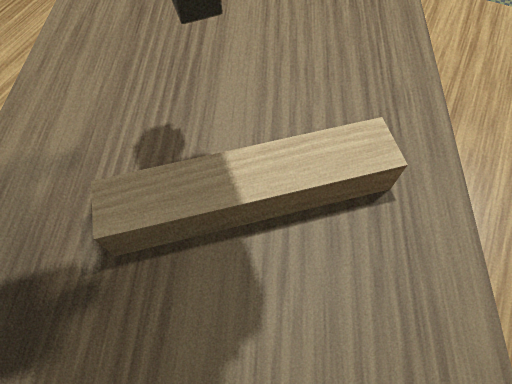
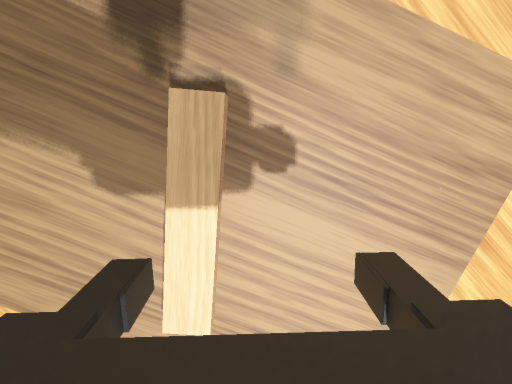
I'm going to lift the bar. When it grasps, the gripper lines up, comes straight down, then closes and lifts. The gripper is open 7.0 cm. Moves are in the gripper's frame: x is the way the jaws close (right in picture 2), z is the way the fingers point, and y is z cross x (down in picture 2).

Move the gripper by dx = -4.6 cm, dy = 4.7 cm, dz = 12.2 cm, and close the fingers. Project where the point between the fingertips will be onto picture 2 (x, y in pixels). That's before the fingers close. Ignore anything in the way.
(193, 257)

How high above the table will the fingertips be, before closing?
0.8 cm

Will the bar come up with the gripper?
Yes.

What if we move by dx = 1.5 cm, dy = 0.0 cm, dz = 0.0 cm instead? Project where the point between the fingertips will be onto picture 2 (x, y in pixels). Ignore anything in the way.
(297, 269)

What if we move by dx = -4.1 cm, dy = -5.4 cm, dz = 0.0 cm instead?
(117, 112)

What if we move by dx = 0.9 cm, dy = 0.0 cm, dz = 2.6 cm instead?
(273, 242)

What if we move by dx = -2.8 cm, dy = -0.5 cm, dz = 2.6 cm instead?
(187, 232)

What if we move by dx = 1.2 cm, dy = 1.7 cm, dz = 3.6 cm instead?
(279, 268)

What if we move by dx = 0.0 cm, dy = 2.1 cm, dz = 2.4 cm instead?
(254, 290)

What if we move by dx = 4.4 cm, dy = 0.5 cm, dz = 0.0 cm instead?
(378, 281)
